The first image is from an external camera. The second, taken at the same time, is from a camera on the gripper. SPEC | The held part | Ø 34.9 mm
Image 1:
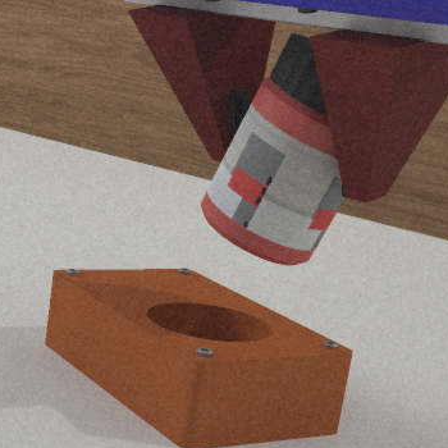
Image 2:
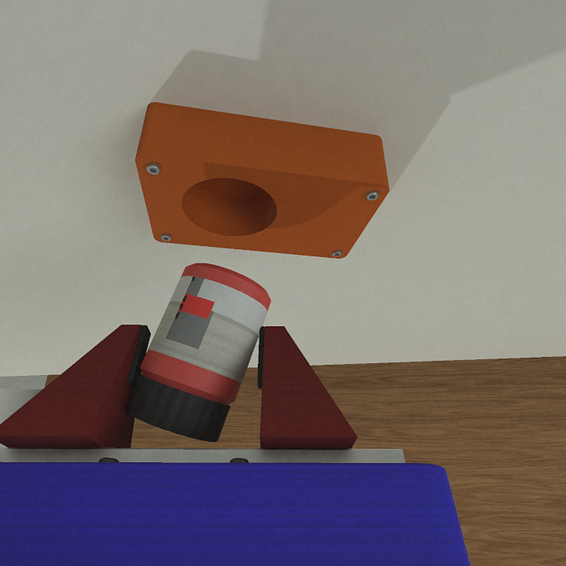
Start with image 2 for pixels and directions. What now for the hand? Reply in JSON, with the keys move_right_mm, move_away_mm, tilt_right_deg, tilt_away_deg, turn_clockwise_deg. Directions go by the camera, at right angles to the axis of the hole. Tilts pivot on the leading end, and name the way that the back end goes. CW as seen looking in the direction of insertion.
{"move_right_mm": -2.0, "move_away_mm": -12.0, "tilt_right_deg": 17, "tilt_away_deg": -10, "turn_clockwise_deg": 0}

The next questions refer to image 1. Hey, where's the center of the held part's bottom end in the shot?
(252, 235)

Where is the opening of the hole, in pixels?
(209, 321)

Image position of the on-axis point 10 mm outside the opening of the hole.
(214, 287)

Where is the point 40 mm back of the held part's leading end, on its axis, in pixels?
(320, 110)

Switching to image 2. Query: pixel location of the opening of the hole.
(230, 210)

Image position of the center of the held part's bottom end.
(230, 281)

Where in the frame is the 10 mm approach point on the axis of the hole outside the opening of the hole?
(228, 232)

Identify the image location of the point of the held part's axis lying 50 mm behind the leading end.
(177, 412)

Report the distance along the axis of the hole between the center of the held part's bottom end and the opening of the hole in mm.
25 mm

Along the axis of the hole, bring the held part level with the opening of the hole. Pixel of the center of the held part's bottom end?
(233, 228)

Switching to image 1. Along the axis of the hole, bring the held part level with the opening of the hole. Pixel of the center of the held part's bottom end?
(239, 317)

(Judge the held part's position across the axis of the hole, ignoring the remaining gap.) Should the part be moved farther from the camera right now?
No

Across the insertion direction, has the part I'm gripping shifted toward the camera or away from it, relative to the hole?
It has shifted away from the camera.
